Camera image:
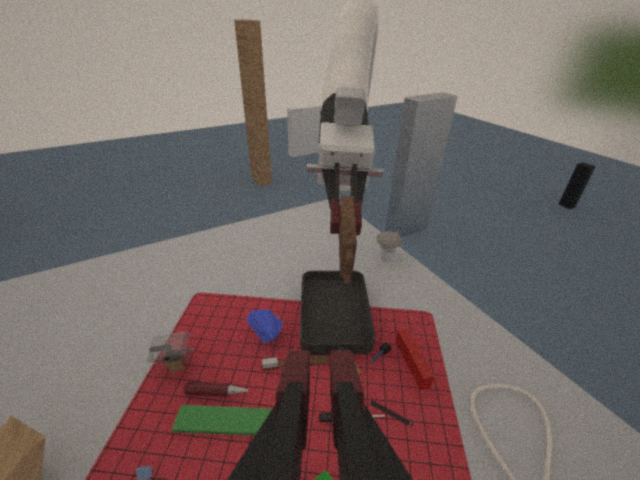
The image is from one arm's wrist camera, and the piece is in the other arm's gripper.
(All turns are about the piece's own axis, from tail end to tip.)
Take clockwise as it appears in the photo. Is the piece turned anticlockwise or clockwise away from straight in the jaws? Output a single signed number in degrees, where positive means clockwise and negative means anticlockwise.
-2
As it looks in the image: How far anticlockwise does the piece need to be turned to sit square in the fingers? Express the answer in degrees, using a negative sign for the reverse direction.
-2
